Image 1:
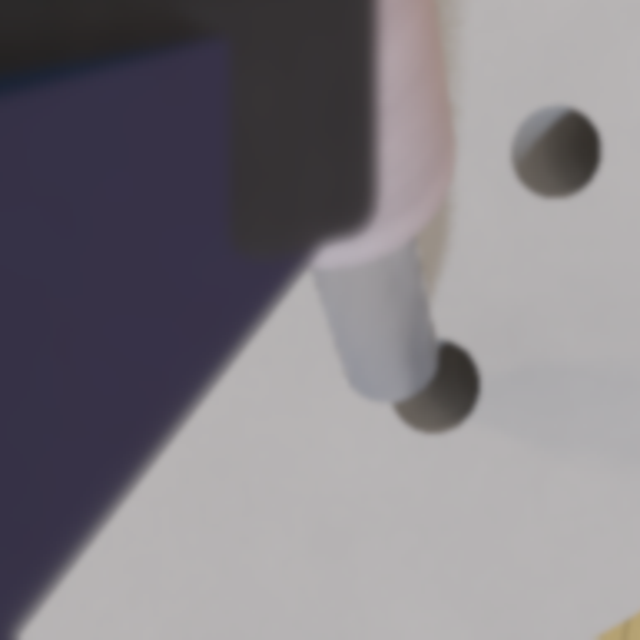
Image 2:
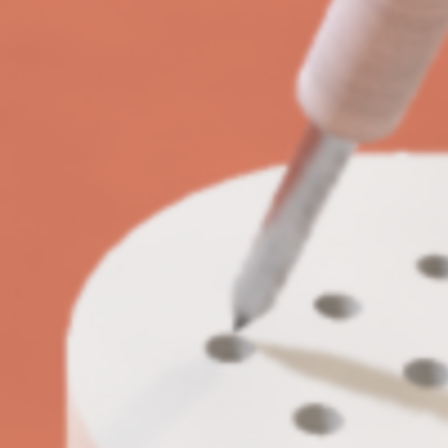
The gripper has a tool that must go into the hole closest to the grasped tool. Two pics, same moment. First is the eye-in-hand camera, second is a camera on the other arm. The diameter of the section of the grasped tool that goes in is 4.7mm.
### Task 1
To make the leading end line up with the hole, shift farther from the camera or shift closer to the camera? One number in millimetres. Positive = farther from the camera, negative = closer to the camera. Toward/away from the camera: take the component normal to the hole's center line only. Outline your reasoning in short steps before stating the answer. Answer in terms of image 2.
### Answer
Image 2: leading end at (236, 328), hole at (229, 348)
Image 1: leading end at (399, 389), hole at (434, 386)
Let g be the gap along the axis, d the offset away from image 2's camera, and s the offset to the right in image 2
s ≈ 0.6 mm
In image 2 it looks 2.0 mm out along the axis: 0.82 g + 0.57 d = 2.0
In image 1 it looks 1.7 mm out along the axis: 0.41 g + 0.91 d + 0.08 s = 1.7
Solving: g = 1.7 mm, d = 1.0 mm
So: -1.0
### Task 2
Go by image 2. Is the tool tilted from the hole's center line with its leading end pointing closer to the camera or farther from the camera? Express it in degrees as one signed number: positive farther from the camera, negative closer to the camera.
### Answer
26
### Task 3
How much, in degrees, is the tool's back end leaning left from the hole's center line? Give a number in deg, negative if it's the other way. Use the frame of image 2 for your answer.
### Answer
-12
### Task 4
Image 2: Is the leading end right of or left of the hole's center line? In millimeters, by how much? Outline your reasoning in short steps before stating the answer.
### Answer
Leading end at (236, 328), hole at (229, 348)
Gap along the axis ≈ 1.6 mm
Pushed straight in, it lands at (235, 342)
Its miss has a component of 5.9 px right
Scale that way ≈ 10.14 px/mm
Offset = 5.9 / 10.14 = 0.6 mm
So: 0.6 mm right
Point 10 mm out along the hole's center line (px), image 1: (351, 415)
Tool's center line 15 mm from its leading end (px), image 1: (380, 317)
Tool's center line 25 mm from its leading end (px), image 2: (302, 195)
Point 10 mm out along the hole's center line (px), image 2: (234, 262)
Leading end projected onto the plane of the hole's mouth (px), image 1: (412, 384)
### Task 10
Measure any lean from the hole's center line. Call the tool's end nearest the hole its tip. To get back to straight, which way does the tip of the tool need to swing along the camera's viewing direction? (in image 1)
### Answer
Toward the camera
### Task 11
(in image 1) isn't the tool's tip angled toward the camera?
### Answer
no
